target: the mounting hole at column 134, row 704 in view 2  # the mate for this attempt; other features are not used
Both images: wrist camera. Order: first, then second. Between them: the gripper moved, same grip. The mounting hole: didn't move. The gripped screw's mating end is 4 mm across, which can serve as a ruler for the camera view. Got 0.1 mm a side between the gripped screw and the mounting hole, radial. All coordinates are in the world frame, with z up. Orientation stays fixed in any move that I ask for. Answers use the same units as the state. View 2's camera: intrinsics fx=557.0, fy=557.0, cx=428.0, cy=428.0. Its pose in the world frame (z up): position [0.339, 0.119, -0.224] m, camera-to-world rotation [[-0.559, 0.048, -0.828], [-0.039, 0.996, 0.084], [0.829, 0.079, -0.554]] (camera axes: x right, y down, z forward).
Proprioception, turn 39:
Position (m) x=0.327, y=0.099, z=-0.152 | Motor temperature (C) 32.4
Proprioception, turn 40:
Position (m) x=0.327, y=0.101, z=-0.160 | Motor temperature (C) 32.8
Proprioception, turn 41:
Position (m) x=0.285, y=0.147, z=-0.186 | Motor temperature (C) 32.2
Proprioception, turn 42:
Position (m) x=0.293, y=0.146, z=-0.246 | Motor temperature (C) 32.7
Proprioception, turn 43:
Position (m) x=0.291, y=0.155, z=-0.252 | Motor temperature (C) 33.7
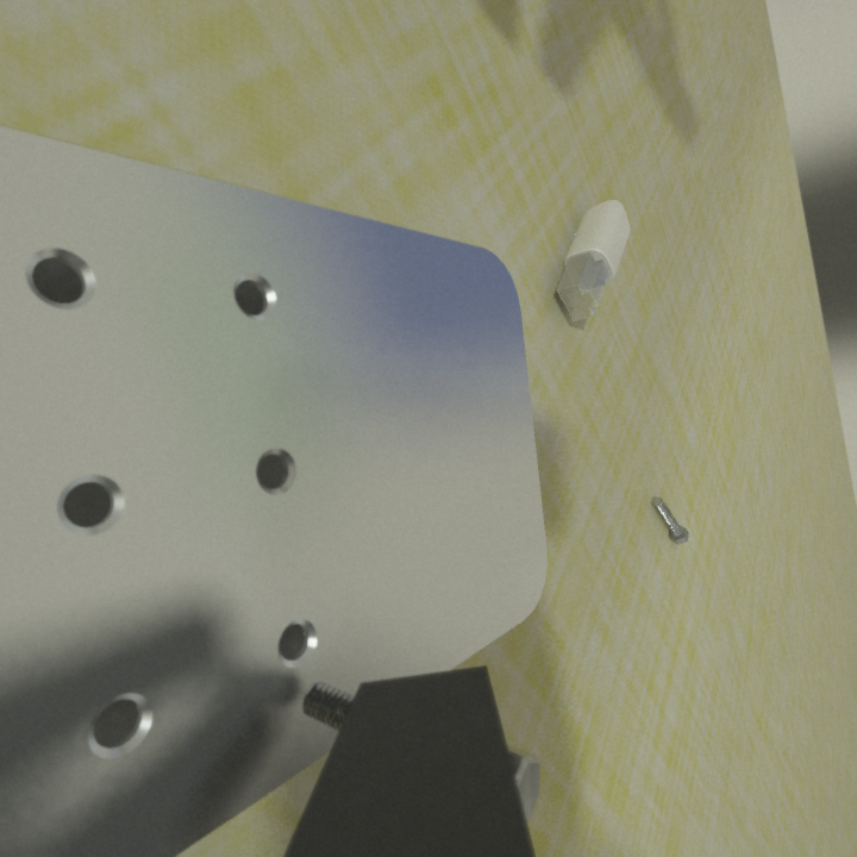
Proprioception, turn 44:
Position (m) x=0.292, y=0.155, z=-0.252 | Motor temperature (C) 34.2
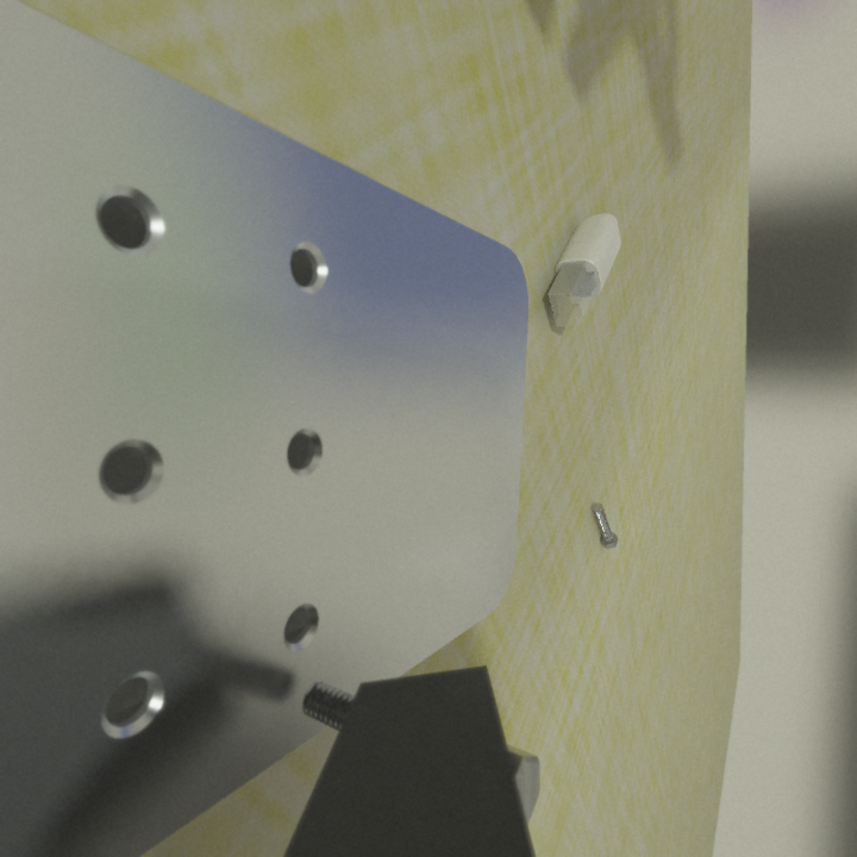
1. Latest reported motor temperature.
34.2 C
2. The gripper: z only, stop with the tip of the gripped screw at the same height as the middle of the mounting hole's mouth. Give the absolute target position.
x=0.292, y=0.155, z=-0.254
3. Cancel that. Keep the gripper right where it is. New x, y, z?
x=0.292, y=0.155, z=-0.252
